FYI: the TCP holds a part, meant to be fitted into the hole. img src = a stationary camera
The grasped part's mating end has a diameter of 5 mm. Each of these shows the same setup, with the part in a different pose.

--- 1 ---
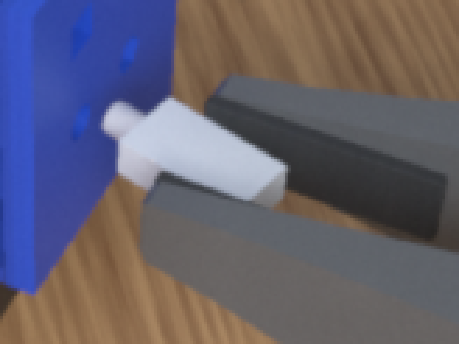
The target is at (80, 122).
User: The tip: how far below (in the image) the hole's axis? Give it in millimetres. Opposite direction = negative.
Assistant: -2

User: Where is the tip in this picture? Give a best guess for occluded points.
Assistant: (113, 116)

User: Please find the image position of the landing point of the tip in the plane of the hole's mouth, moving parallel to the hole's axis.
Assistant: (90, 108)

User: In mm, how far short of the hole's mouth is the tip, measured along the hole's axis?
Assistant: 4 mm

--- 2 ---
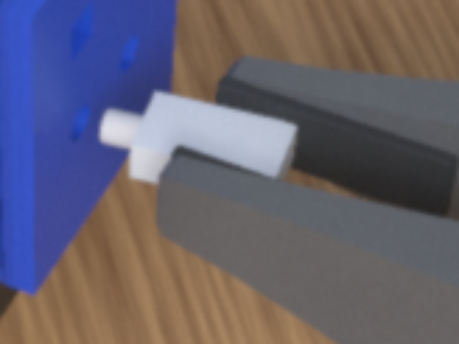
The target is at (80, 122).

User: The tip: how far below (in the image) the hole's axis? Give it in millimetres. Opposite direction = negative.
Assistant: -1

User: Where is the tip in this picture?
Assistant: (105, 125)

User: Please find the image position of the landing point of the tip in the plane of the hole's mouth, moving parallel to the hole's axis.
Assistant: (84, 117)

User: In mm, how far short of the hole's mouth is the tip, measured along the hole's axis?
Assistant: 3 mm

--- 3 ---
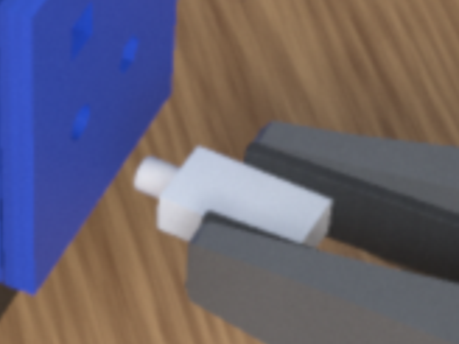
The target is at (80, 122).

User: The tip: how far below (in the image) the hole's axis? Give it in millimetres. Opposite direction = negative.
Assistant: +4

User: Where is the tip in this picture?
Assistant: (143, 172)

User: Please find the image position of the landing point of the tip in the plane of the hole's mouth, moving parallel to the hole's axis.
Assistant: (71, 146)

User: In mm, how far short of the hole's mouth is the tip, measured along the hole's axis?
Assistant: 11 mm

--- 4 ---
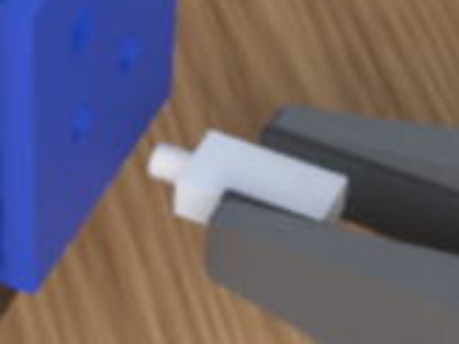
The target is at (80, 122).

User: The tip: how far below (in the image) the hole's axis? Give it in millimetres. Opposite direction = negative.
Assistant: +1

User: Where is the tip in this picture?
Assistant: (156, 158)

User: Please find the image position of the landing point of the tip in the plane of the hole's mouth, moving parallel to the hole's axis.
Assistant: (81, 131)

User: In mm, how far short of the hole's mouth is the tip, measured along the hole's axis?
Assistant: 12 mm

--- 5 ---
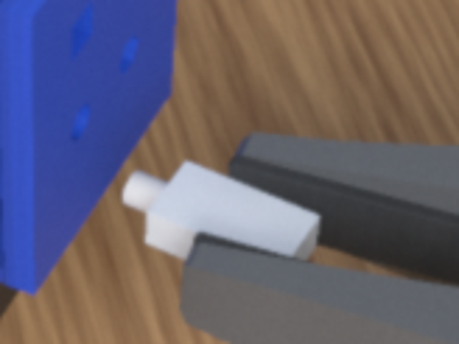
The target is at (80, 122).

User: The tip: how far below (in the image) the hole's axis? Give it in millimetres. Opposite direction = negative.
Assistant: +6

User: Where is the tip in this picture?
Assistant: (131, 186)

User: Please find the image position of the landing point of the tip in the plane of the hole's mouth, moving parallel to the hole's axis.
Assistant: (64, 162)

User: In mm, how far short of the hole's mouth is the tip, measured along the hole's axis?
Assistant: 11 mm

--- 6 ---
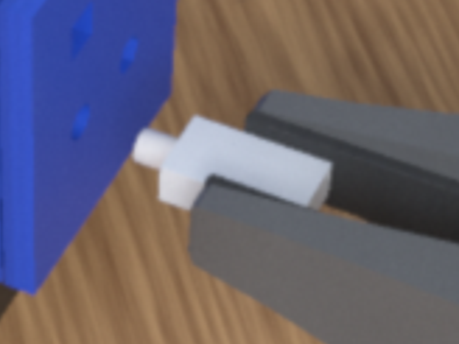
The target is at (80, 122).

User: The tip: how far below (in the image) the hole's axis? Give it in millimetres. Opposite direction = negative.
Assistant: 0

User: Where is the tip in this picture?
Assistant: (140, 144)

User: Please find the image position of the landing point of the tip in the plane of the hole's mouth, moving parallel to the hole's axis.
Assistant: (80, 122)

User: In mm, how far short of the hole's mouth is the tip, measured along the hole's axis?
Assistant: 9 mm

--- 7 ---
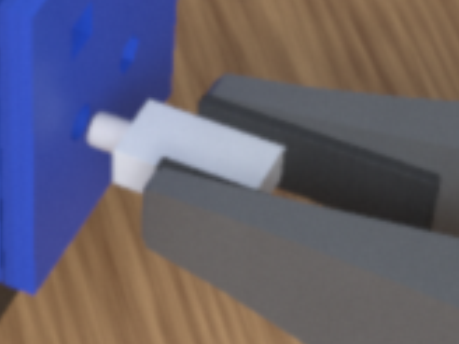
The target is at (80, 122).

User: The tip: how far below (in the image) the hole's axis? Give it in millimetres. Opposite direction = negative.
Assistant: 0

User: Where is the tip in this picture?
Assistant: (95, 128)

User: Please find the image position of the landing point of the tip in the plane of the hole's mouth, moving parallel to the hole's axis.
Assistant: (80, 122)

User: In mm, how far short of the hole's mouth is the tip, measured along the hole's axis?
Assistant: 2 mm

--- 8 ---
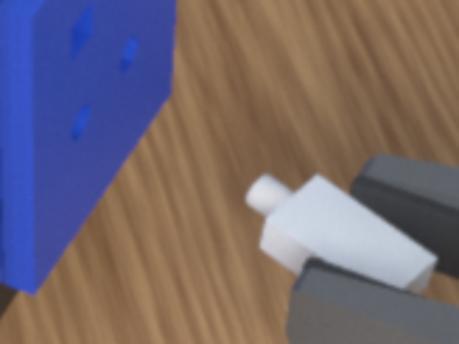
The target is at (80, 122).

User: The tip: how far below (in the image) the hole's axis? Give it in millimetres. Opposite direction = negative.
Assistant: 0

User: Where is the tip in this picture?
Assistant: (257, 188)

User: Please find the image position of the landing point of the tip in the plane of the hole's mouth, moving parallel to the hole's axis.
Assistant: (86, 127)

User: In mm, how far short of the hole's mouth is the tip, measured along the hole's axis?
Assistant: 27 mm
